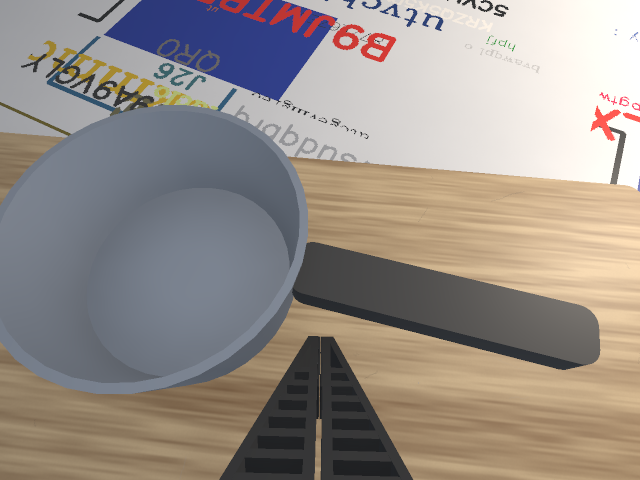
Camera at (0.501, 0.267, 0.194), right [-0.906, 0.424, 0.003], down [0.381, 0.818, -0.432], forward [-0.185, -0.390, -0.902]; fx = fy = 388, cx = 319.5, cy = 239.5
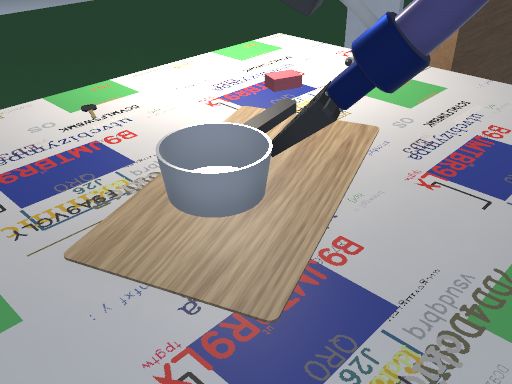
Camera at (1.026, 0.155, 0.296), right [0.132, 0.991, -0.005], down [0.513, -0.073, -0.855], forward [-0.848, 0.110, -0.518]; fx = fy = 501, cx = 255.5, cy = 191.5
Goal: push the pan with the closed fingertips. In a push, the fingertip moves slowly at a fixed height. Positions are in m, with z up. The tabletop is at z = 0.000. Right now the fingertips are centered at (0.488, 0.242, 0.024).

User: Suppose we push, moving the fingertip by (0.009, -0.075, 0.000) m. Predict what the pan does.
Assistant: It slides, and turns counterclockwise by about 20° (seen from above).

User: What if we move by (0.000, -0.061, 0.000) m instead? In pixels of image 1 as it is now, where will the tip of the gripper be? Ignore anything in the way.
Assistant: (267, 234)
